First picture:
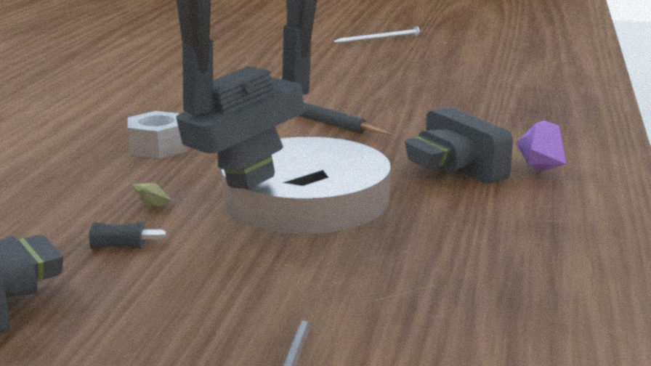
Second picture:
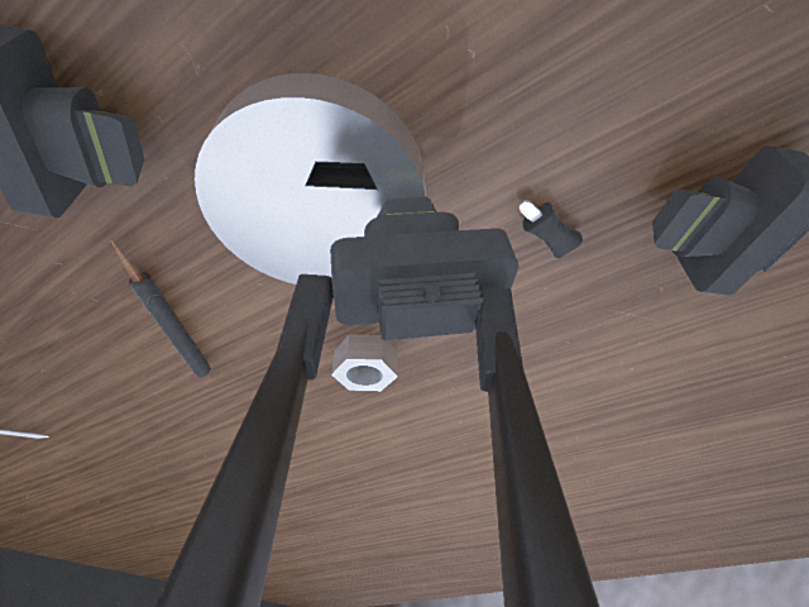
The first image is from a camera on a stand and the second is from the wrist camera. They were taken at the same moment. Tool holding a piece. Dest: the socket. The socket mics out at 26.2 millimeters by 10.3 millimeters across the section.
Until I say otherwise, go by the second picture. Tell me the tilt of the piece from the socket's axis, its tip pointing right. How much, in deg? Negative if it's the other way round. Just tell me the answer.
-9

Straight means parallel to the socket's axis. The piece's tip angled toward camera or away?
toward

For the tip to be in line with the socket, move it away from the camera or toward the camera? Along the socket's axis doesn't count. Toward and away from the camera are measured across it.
toward

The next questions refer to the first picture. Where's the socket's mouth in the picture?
(309, 179)

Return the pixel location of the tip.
(256, 180)

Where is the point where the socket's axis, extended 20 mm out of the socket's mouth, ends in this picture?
(308, 139)

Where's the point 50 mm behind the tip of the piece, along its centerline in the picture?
(234, 80)

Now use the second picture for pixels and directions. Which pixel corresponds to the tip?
(406, 207)

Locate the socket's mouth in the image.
(340, 175)

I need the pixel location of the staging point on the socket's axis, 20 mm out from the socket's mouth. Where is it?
(334, 210)

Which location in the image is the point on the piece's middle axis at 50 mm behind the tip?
(430, 318)

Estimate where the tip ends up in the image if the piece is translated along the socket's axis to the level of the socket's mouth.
(406, 204)

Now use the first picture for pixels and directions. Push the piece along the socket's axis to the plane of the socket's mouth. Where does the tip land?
(256, 184)
